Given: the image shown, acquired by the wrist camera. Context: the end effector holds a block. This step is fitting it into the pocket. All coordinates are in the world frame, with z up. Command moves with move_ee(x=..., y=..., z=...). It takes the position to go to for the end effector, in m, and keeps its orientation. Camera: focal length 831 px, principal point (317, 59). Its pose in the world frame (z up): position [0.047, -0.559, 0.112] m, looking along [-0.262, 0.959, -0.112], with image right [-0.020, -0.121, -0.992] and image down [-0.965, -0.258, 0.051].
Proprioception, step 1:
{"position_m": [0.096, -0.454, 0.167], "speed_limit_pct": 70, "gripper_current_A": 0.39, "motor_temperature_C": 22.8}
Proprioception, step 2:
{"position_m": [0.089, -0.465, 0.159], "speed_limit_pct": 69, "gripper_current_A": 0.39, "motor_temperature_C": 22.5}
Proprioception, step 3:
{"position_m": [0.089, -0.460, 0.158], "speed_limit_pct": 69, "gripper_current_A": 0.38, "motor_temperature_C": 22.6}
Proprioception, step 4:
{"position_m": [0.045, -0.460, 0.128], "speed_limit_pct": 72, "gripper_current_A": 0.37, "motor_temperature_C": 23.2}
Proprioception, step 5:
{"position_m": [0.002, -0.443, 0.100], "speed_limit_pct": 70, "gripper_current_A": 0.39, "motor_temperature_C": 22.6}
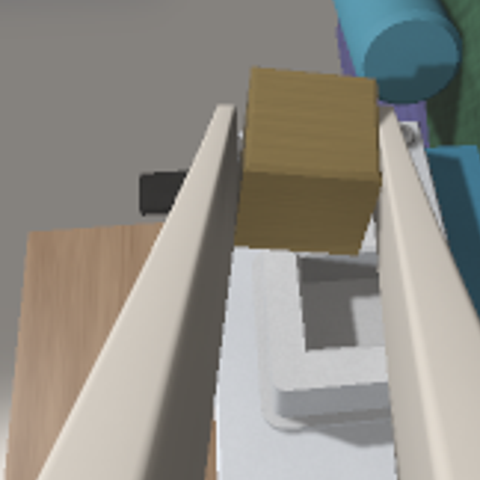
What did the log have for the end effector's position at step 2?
[0.089, -0.465, 0.159]

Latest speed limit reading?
70%

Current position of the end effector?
[0.002, -0.443, 0.100]

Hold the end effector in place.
move_ee(x=0.002, y=-0.443, z=0.100)
